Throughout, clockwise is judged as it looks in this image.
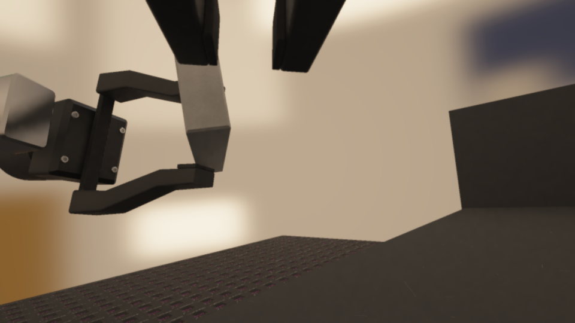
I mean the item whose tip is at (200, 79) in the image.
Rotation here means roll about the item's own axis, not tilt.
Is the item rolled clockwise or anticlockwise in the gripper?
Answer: anticlockwise
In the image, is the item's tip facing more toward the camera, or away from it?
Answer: toward
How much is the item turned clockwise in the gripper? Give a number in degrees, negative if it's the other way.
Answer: -16
